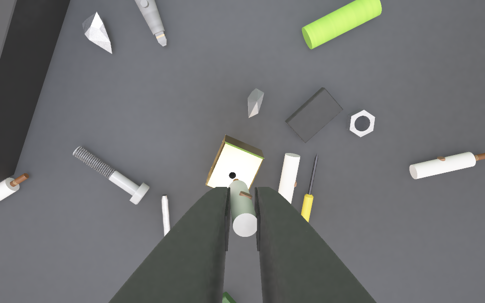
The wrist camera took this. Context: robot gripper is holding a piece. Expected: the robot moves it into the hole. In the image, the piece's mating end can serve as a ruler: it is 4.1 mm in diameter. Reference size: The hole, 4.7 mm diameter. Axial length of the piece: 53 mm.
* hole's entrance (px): [232, 175]
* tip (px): [236, 181]
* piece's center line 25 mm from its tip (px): [239, 198]
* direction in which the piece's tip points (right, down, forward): [-0.09, -0.24, 0.97]
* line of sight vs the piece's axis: 20°
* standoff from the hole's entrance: 26.4 mm
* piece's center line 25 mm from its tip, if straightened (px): [236, 199]
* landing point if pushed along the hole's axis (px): [235, 168]

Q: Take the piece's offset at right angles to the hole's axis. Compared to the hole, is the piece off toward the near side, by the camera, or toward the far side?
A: Toward the near side, 5.0 mm.

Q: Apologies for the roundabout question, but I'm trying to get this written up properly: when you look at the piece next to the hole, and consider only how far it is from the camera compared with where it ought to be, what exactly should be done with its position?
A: Move it farther from the camera

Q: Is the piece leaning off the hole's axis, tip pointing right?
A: no
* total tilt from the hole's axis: 4°
